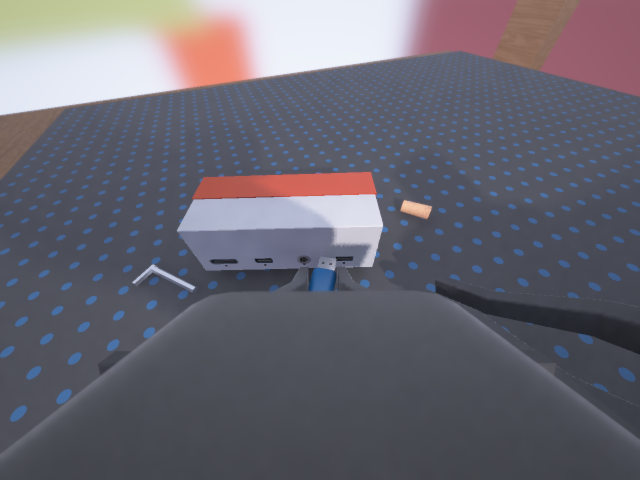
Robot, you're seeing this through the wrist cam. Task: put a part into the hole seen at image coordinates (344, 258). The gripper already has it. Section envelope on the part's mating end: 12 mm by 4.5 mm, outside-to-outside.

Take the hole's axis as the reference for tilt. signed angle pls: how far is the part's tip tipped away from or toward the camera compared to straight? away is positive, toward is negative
+4.1°
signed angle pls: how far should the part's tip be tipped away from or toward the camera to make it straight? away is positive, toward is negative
-4.1°
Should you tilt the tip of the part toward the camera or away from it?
toward
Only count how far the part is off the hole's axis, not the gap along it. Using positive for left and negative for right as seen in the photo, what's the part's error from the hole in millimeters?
+11.6 mm
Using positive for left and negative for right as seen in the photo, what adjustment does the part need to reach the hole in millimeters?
-11.6 mm
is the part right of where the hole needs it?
no
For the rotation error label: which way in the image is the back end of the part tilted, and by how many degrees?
Left, 12.1°
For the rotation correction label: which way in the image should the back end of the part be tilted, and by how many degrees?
Right, 12.1°
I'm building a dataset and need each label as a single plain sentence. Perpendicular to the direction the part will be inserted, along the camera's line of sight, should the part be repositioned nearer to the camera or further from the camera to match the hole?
It should be repositioned further from the camera.
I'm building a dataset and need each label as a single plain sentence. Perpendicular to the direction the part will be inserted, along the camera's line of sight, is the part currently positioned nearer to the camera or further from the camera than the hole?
It is positioned nearer to the camera.
